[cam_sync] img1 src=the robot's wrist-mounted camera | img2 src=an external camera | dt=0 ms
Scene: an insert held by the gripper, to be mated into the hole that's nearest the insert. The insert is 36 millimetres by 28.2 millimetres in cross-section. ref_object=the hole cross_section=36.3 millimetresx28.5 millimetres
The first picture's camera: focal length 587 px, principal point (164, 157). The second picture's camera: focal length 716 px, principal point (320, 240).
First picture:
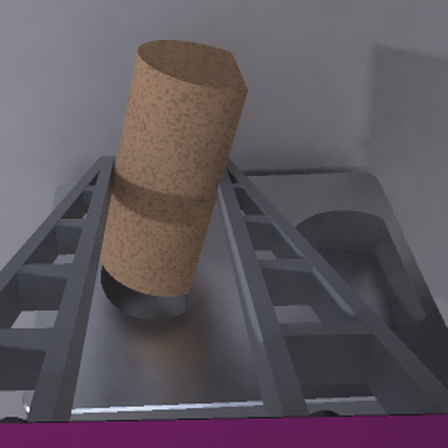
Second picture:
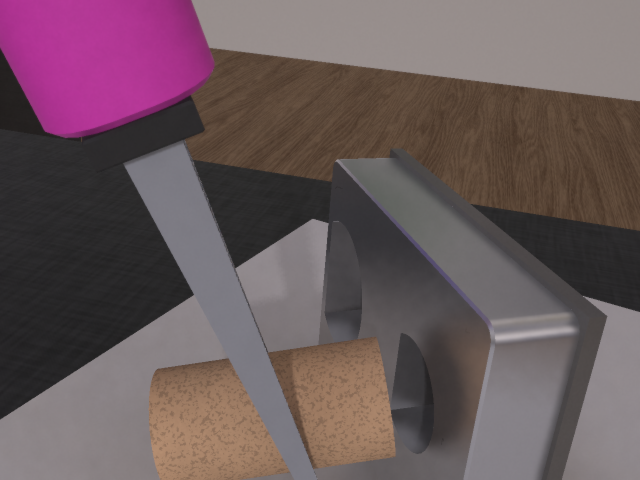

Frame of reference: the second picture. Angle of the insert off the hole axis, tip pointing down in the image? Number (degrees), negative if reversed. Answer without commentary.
-1
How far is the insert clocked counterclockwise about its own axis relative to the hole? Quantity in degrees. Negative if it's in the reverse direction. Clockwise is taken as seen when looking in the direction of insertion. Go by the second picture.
-1
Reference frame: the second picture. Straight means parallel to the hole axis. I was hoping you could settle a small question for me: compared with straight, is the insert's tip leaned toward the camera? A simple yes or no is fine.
Yes
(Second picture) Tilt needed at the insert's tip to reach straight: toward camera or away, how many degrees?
Away, 18°
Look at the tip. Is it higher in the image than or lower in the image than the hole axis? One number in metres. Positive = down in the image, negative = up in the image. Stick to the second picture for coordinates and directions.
0.000
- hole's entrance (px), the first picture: (155, 272)
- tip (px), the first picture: (154, 257)
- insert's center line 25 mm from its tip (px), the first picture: (170, 193)
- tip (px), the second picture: (384, 395)
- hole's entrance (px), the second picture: (407, 392)
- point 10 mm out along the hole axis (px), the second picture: (377, 396)
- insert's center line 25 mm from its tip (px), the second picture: (303, 407)
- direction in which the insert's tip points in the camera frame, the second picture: [0.99, -0.15, 0.00]
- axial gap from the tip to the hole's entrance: 0.008 m
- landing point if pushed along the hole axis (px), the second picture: (407, 392)
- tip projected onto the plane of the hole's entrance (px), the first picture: (155, 272)
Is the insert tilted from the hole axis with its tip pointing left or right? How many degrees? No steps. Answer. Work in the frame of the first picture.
13 degrees left
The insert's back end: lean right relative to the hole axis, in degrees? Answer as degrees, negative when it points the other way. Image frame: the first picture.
+13
